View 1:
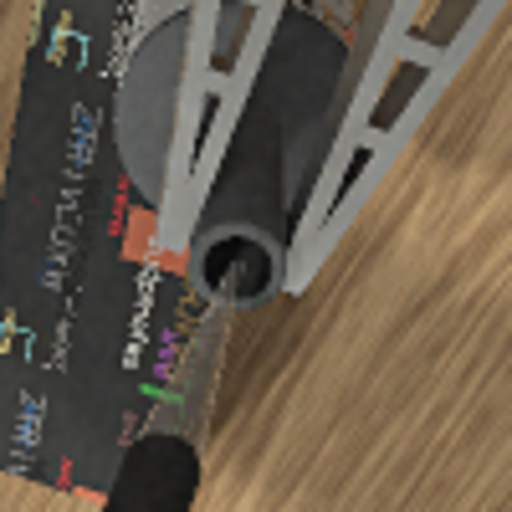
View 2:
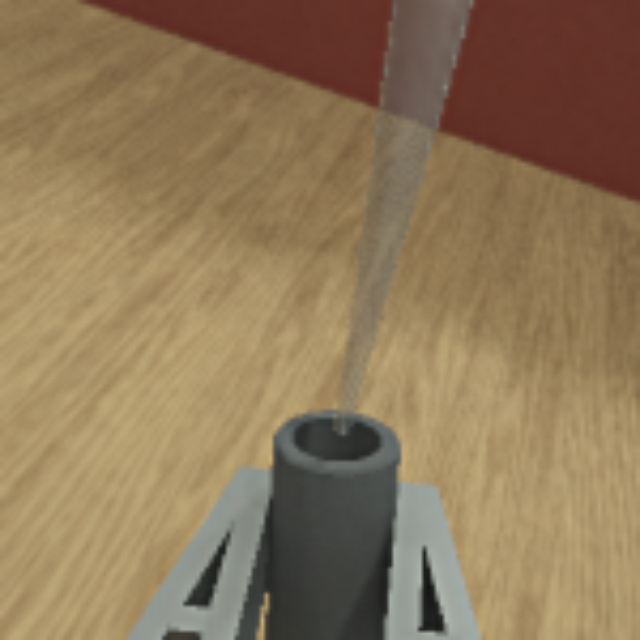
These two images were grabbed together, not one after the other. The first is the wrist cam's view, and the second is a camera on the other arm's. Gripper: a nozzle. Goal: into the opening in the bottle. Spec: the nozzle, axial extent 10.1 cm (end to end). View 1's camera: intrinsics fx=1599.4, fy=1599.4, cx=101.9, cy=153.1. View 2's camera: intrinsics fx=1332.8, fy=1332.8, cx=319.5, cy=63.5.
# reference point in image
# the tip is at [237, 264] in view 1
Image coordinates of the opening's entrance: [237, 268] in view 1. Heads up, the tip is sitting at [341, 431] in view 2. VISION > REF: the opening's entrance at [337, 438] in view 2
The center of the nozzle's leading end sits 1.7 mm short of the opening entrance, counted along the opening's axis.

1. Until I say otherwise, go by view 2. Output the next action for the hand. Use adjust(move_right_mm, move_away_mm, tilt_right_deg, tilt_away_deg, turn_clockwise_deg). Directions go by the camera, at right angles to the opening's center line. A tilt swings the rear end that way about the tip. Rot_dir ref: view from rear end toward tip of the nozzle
adjust(-0.4, 1.4, -8, -4, 0)

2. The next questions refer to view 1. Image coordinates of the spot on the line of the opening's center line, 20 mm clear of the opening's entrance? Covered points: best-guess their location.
[235, 337]

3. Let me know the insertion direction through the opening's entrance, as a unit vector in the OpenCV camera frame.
[0.09, -0.39, 0.92]

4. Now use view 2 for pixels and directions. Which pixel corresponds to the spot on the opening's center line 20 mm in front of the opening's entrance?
[346, 268]

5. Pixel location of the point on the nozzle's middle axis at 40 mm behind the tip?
[416, 78]

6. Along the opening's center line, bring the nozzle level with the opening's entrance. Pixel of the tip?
[340, 445]

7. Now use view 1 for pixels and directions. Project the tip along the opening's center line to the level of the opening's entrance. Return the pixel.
[238, 259]

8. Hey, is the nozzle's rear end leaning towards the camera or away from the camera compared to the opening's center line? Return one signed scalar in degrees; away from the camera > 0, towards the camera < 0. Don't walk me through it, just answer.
1

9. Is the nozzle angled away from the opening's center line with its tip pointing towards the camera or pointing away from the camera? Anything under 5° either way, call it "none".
none
